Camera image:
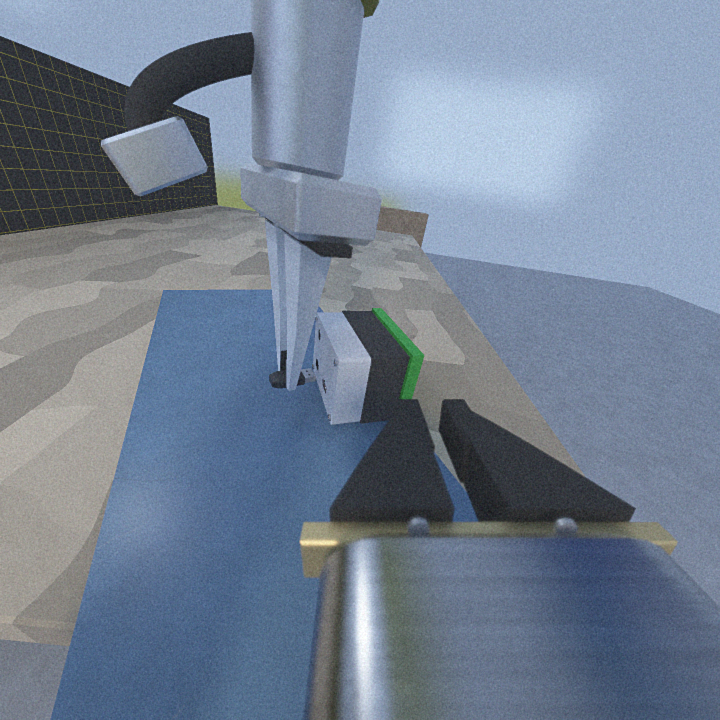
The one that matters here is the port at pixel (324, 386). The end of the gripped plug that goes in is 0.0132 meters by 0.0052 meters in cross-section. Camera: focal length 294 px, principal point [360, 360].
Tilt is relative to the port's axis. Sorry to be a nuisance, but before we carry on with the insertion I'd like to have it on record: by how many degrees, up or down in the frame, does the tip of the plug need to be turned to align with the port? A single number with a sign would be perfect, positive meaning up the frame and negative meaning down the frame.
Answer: -5°

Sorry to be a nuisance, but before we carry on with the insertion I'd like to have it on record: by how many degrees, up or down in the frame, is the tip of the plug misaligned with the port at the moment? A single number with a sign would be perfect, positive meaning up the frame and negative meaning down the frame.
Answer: +5°

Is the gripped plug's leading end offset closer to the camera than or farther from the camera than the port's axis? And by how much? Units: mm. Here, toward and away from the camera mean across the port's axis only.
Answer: Hard to tell from this view: probably between 20.0 mm closer and 1.0 mm closer. I'd look again from closer, or from another side.

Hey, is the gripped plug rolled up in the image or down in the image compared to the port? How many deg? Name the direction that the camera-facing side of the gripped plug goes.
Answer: Hard to tell from this view: probably between 9° up and 23° down. I'd look again from closer, or from another side.

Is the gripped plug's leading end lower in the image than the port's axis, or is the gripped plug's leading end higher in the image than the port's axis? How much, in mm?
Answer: 11.0 mm higher

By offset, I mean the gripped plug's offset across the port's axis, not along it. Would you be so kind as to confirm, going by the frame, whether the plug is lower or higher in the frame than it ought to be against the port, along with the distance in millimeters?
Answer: Higher, 11.0 mm

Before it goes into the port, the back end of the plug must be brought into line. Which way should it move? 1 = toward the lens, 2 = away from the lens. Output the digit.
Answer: 2

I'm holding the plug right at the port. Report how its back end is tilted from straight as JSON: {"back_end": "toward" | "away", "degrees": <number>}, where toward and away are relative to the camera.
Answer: {"back_end": "toward", "degrees": 11}
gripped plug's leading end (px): [313, 374]
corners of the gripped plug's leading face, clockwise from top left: [310, 368], [316, 376], [315, 381], [310, 372]
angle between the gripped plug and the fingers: 90°
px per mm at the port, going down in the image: 1.1
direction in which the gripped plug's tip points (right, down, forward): [0.86, -0.12, 0.50]
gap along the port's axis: 11.1 mm
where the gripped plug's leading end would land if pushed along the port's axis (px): [325, 373]
